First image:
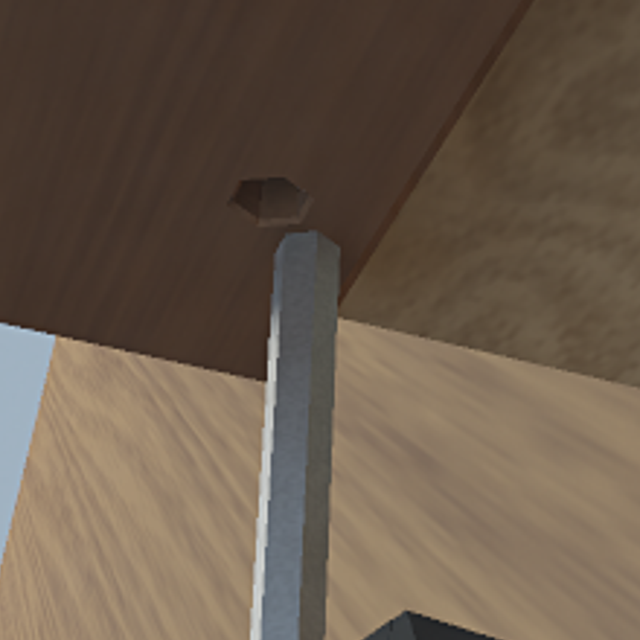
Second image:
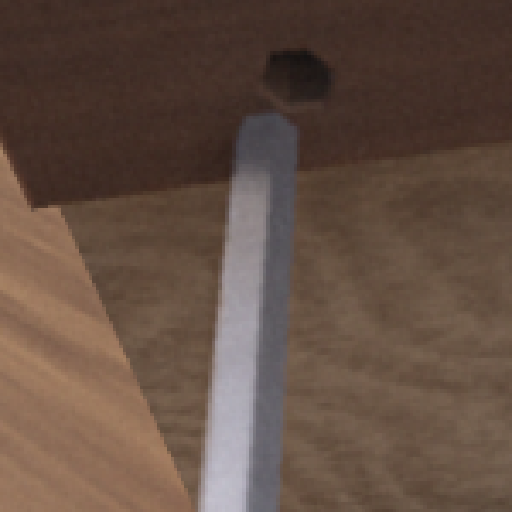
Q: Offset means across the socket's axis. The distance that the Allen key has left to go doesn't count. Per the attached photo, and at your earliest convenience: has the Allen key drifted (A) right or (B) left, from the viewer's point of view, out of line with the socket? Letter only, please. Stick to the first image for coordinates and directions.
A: A
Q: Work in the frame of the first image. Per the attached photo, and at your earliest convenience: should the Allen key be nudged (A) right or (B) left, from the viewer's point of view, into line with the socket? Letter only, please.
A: B
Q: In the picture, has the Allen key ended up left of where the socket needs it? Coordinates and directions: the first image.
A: No
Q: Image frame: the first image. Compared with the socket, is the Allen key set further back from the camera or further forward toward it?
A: Further back
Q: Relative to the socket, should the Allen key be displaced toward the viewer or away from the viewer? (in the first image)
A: Toward the viewer
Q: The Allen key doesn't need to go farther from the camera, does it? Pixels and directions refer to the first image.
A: No, it doesn't.
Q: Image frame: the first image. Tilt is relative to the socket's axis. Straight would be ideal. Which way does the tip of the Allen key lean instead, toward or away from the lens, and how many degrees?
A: Away from the lens, 3°
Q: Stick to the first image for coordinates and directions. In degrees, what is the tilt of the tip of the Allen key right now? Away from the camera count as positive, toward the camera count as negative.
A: +3°
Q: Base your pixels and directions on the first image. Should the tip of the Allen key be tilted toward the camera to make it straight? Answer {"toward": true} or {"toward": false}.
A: {"toward": true}
